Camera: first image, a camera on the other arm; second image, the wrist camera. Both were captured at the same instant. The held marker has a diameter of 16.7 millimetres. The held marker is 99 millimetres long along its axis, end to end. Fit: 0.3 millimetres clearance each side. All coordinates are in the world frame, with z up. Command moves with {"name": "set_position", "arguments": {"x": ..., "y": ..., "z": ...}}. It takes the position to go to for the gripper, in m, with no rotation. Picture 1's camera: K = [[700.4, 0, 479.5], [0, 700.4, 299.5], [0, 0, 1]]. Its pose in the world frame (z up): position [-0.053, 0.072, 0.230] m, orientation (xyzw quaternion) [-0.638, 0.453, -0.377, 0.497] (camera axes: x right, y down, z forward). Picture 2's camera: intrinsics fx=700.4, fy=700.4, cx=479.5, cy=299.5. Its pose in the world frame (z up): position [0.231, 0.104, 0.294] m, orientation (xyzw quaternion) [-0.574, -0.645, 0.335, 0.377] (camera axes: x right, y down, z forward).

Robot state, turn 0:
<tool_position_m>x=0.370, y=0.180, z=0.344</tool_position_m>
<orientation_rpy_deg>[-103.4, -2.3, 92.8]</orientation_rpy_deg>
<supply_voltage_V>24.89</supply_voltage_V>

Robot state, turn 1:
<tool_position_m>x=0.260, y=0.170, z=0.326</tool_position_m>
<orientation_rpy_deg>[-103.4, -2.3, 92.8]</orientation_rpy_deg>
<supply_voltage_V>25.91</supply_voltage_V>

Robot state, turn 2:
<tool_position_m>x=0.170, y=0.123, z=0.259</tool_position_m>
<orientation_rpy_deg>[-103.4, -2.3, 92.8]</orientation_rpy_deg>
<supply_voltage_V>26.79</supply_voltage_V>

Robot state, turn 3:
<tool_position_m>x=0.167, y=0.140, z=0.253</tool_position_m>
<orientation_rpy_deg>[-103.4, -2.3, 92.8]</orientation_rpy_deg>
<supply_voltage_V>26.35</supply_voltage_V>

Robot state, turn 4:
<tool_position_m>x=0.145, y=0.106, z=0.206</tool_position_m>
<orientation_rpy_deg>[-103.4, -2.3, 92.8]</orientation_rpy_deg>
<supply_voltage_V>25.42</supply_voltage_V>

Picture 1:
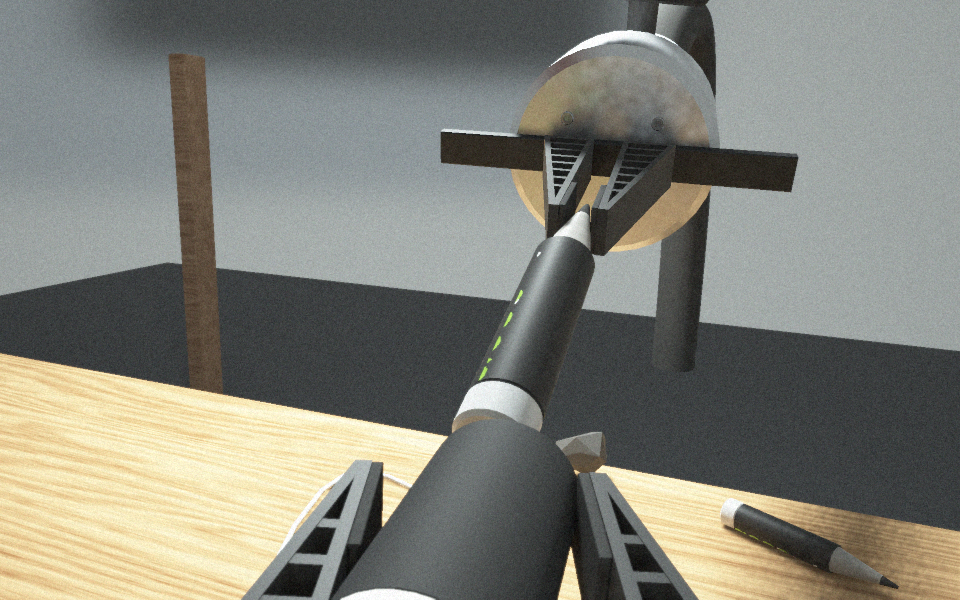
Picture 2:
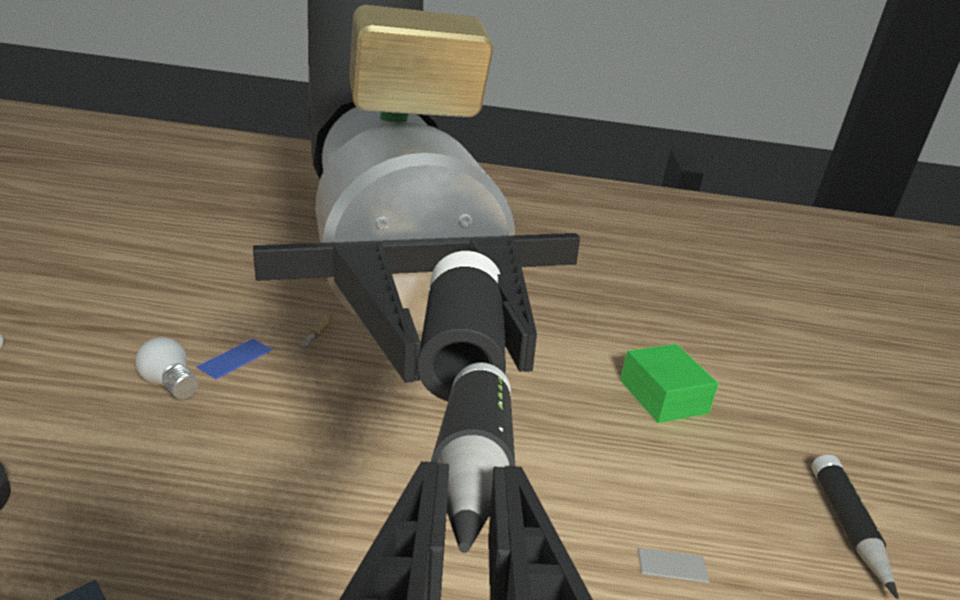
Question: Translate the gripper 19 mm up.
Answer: {"name": "set_position", "arguments": {"x": 0.145, "y": 0.106, "z": 0.225}}
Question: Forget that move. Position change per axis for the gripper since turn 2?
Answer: x=-0.025, y=-0.017, z=-0.053
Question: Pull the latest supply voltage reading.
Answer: 25.42 V
